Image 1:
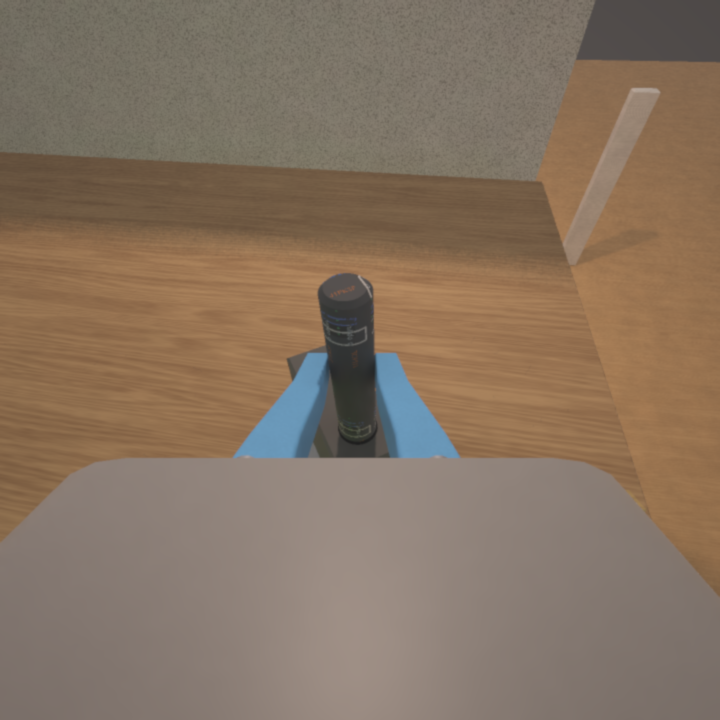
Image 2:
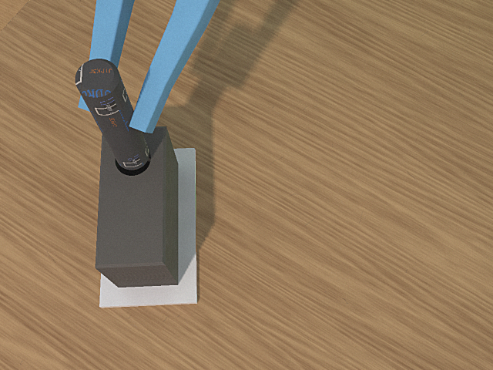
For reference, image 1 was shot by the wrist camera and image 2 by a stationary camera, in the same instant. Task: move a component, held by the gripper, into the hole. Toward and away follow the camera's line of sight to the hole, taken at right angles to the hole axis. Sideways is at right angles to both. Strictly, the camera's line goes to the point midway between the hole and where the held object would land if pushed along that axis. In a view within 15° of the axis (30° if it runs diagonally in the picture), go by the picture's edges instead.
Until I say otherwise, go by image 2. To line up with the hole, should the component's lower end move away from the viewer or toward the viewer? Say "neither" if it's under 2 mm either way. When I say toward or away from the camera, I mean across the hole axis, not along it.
neither
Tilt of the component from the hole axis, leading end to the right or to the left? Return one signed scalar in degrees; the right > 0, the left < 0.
0
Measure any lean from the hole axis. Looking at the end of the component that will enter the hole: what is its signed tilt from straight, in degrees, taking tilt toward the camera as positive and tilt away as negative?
-2°
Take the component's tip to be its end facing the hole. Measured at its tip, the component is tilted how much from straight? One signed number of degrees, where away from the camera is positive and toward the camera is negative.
+2°
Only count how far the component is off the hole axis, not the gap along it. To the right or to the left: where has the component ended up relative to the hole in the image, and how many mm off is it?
To the right, 1.0 mm
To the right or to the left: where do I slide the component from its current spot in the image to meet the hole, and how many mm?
To the left, 1.0 mm
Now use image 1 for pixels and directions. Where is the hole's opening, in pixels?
[357, 426]
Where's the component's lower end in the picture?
[357, 426]
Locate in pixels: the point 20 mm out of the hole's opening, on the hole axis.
[356, 404]
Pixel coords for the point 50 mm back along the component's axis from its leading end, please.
[351, 360]
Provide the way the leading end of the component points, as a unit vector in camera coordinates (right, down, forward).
[0.04, 0.66, 0.75]
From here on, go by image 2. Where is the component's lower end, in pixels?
[133, 155]
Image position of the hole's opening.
[132, 159]
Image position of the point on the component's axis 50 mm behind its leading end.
[114, 115]
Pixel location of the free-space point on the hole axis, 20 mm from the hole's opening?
[125, 144]
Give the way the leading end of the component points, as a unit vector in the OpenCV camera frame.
[-0.02, 0.33, 0.94]
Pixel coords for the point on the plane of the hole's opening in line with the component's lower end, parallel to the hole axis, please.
[133, 157]
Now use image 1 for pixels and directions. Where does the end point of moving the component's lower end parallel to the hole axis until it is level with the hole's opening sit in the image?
[357, 428]
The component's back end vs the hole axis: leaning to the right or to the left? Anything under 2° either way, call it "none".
none
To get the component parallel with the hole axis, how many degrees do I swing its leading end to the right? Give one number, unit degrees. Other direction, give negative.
-1
